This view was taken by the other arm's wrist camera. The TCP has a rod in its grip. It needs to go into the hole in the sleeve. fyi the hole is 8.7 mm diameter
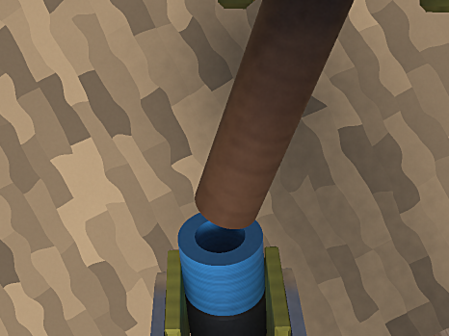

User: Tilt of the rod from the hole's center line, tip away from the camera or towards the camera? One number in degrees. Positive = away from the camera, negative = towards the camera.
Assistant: +8
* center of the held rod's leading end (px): x=226, y=204
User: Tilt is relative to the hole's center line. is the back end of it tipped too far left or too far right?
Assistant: right
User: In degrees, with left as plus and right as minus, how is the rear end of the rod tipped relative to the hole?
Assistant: -19°
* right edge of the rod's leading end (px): x=257, y=209
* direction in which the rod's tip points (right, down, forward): [-0.21, 0.78, 0.59]
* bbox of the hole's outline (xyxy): [194, 219, 245, 252]
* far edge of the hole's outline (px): x=218, y=219
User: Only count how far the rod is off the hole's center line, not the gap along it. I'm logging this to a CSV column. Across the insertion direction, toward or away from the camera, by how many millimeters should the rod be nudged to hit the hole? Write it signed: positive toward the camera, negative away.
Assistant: -26.3
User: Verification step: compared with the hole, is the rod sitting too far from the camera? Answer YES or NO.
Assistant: NO
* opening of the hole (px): x=219, y=235
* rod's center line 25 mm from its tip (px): x=305, y=2
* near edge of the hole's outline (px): x=221, y=252
